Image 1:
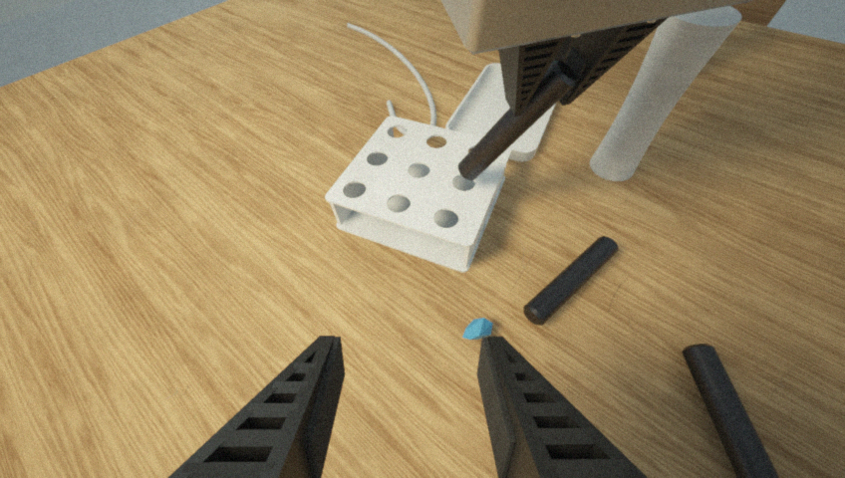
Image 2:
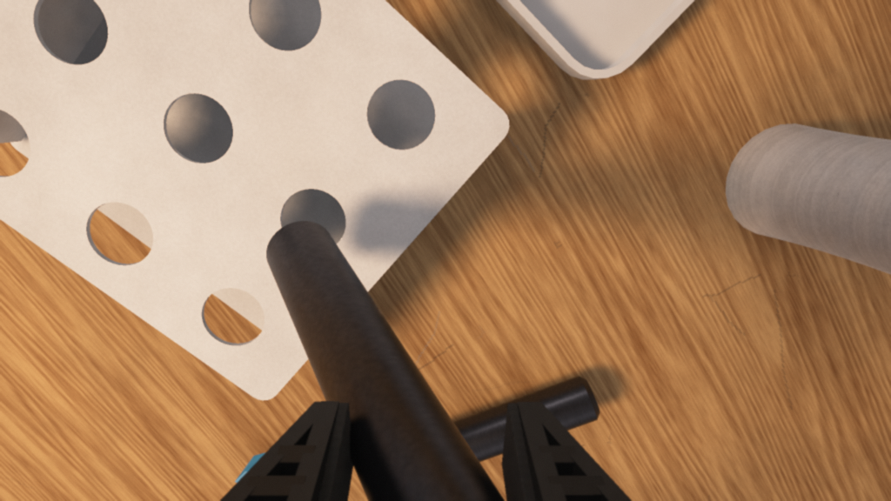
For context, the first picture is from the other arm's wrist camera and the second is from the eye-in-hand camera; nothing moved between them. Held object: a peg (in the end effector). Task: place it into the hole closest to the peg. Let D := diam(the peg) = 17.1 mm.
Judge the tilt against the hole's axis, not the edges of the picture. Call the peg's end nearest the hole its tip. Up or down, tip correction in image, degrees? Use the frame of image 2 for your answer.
Down 15°

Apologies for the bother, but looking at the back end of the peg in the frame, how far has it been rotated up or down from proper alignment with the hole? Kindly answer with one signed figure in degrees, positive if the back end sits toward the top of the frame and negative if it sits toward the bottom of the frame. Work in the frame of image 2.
-15°

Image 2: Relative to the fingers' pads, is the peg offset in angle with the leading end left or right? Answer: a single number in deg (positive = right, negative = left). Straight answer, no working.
-26

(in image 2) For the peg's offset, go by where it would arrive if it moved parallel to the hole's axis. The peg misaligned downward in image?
Yes

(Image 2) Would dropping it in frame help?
No

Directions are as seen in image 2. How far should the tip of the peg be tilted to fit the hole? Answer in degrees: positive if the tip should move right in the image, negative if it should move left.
+26°

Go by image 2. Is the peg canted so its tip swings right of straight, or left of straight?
Left
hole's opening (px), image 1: (463, 182)
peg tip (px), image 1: (466, 172)
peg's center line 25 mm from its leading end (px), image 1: (486, 151)
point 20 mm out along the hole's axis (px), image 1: (465, 163)
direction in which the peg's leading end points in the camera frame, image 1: [-0.47, 0.41, 0.79]
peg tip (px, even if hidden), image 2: (298, 247)
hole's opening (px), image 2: (313, 221)
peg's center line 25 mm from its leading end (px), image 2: (326, 299)
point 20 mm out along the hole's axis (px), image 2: (295, 238)
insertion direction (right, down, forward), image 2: [-0.02, -0.27, 0.96]
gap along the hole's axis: 14.4 mm
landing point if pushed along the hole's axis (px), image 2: (310, 234)
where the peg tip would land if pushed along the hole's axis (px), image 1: (464, 186)

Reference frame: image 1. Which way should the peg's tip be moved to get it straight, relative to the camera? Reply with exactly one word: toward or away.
toward

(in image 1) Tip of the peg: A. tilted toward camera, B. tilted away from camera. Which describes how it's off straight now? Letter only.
B

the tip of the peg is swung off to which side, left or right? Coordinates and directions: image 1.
left
